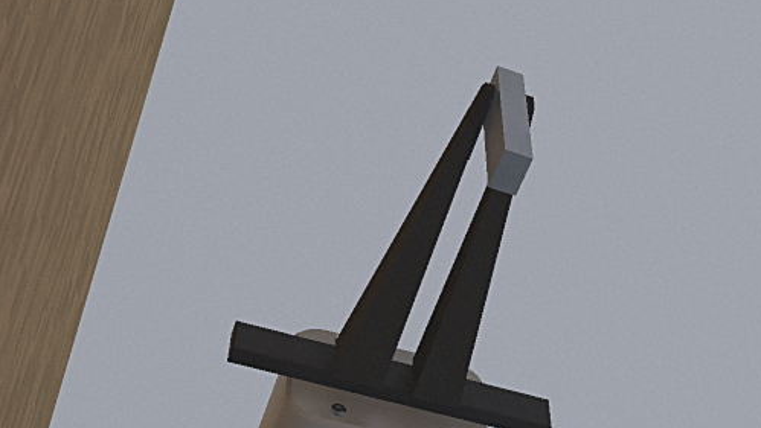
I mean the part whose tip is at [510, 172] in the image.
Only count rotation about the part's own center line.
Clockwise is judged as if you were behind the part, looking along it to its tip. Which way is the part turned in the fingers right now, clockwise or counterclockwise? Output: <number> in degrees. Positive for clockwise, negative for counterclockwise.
-2.4
